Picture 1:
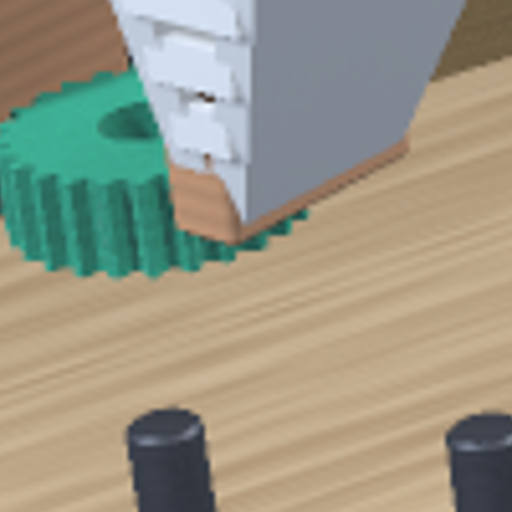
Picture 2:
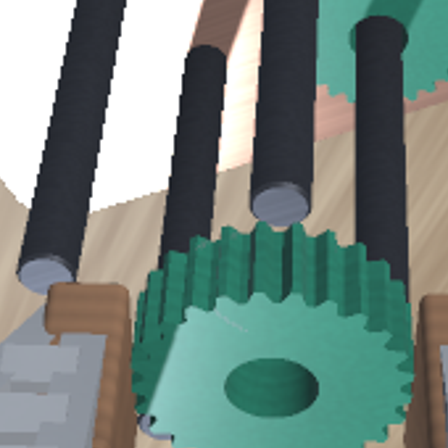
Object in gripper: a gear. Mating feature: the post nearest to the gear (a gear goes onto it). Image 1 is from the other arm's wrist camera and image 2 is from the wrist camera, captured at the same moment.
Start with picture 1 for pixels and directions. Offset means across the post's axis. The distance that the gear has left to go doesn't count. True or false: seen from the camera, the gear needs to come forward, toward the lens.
True

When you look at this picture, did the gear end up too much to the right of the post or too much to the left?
right
